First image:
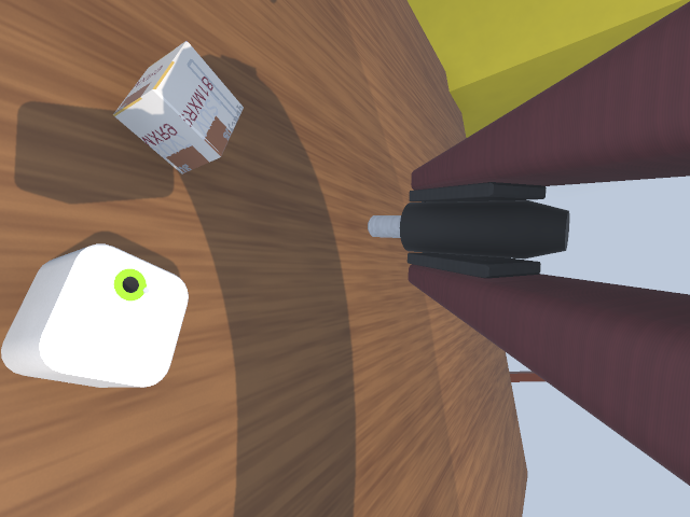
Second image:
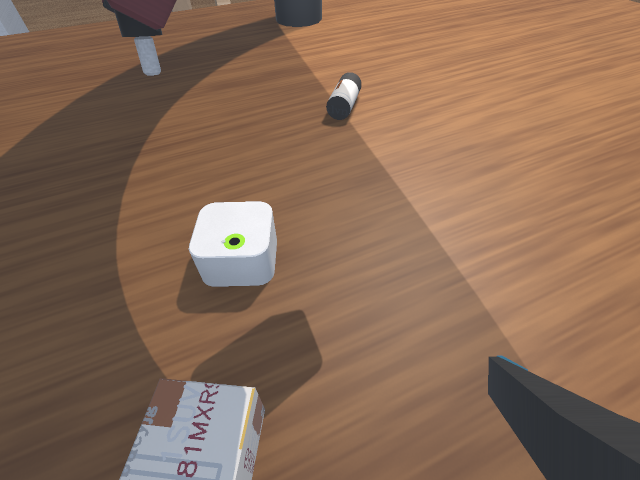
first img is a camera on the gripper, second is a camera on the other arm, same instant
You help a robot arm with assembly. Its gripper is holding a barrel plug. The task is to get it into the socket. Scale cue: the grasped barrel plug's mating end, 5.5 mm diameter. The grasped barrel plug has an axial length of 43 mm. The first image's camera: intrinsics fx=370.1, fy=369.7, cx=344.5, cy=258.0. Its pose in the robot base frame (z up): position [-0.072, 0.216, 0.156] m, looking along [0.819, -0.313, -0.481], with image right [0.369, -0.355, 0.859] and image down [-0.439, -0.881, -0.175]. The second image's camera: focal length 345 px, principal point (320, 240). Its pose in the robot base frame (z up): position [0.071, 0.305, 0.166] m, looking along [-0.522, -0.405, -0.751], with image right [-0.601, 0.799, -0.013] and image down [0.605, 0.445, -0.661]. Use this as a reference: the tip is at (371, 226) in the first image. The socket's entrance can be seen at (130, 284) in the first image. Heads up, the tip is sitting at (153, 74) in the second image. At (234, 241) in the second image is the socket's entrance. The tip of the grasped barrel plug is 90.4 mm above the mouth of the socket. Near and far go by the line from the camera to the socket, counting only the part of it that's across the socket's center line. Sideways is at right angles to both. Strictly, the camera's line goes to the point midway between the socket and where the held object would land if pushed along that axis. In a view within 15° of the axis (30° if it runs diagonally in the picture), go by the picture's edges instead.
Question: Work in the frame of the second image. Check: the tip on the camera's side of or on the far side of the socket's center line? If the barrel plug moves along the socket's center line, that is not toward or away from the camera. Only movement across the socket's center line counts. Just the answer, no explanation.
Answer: Camera's side
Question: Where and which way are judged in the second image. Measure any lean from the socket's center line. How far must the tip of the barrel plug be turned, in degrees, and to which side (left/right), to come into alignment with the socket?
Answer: 5 degrees, right
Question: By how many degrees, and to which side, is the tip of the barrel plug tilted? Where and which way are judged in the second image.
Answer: 5° to the left
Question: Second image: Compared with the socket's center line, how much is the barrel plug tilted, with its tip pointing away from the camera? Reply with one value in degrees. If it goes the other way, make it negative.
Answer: -14
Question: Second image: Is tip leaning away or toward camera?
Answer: toward
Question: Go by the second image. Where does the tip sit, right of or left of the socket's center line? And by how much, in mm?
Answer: Left, 10 mm
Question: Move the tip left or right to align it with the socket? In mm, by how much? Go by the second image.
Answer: Right, 10 mm
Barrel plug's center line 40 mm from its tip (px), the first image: (547, 230)
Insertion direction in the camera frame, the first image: [-0.86, 0.18, 0.48]
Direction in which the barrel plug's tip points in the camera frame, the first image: [-0.82, -0.07, 0.57]
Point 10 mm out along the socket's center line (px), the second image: (230, 228)
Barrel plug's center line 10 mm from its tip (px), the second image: (143, 39)
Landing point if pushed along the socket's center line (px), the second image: (217, 249)
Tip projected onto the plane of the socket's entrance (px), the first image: (155, 278)
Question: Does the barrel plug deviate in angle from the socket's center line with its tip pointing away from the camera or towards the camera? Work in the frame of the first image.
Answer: Away
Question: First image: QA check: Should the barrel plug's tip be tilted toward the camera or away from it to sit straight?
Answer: The tip should be tilted 8° toward the camera.
